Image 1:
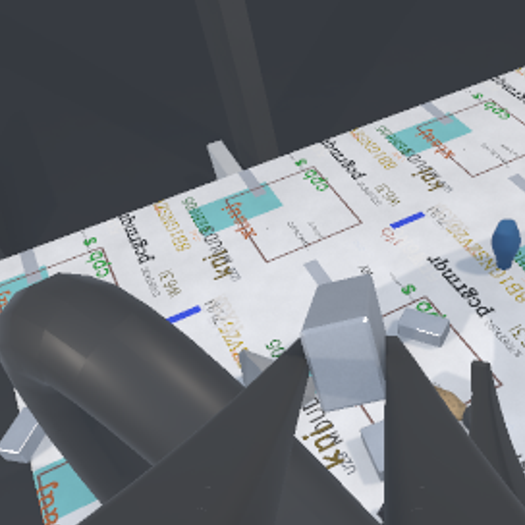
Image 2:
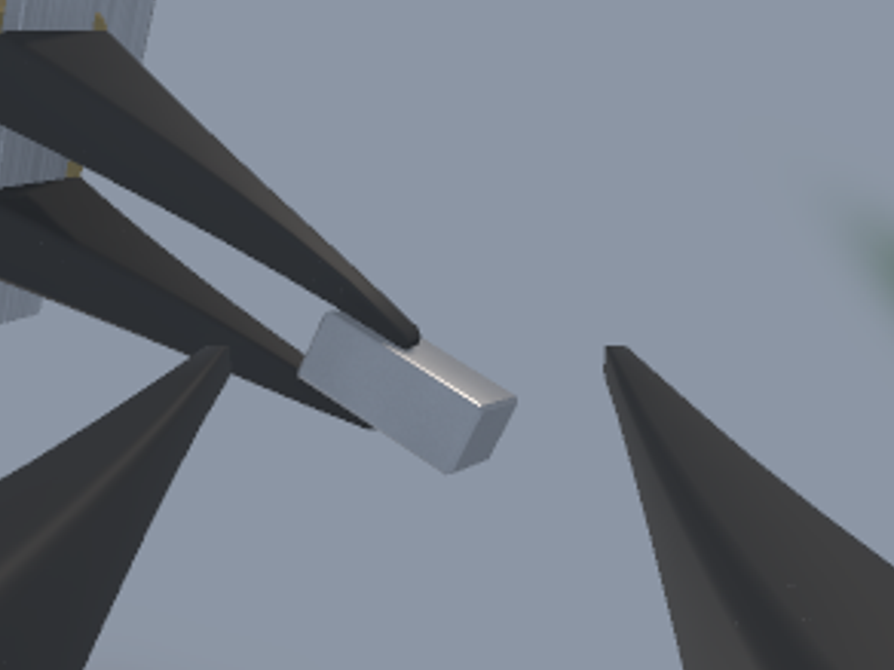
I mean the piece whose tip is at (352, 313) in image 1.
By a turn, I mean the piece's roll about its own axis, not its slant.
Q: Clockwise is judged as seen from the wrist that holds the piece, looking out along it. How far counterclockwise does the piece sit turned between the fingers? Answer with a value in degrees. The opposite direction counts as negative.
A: 13
